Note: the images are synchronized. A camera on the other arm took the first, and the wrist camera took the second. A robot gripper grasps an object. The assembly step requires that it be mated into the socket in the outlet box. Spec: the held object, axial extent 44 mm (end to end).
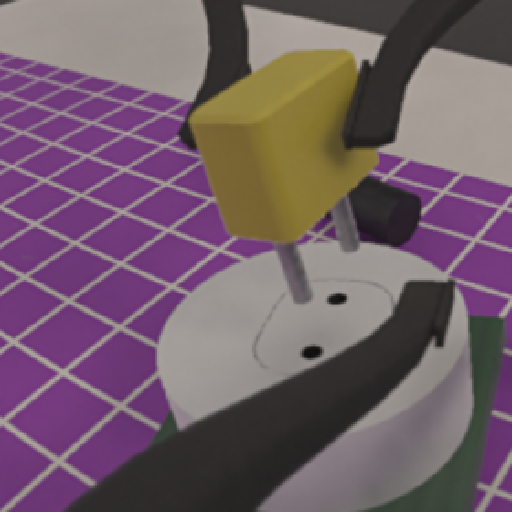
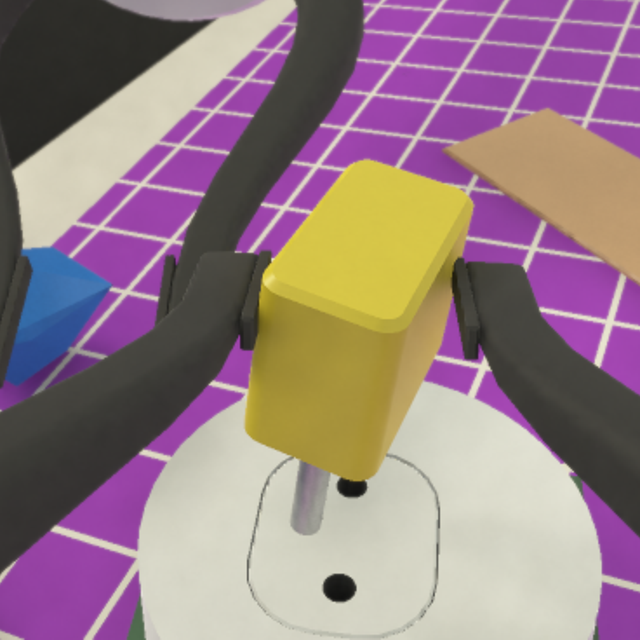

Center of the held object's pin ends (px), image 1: (328, 273)
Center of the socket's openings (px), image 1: (325, 324)
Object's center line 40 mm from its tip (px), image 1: (277, 99)
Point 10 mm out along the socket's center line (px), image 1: (318, 287)
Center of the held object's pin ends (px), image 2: (330, 478)
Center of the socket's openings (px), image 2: (345, 534)
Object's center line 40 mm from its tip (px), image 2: (371, 256)
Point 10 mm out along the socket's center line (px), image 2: (347, 487)
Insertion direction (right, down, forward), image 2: [0.00, 0.87, 0.49]
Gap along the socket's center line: 13.0 mm
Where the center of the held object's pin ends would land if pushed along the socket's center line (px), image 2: (329, 539)
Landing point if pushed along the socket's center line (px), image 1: (336, 321)

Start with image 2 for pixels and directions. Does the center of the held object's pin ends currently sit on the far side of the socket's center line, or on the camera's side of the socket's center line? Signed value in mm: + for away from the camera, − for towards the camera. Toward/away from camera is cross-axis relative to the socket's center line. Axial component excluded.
-1.1

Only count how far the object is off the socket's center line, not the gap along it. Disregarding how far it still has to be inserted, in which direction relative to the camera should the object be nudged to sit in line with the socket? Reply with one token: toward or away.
away

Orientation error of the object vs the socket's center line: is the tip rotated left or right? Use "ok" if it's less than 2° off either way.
Left

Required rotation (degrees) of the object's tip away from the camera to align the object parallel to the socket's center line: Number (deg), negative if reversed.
0

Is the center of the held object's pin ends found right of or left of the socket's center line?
Left

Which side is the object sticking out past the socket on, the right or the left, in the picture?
left

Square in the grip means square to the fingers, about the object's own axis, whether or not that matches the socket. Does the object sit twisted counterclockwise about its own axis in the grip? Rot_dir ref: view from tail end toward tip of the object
No

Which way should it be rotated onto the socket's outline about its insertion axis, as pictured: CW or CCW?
CCW

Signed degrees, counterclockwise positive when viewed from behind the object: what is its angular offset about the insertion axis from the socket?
-16

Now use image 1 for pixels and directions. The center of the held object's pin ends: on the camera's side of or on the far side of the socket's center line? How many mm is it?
Far side, 0.3 mm
